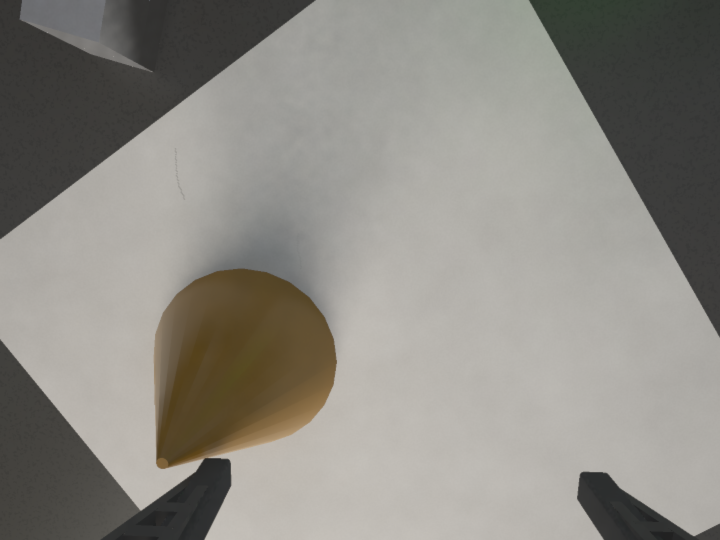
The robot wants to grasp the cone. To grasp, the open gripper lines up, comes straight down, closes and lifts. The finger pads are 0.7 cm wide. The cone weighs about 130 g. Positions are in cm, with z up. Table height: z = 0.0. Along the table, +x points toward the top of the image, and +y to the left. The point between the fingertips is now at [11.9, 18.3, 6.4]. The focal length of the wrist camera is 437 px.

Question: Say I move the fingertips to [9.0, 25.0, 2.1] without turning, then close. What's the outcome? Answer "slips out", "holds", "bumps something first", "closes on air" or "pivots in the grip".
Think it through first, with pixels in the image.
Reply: Open fingertips: [111, 466] and [360, 475]
Their height above the table: 2.1 cm
Way in: clear.
Between the pads: nothing. They close 0.7 cm to the side of it.
Answer: closes on air
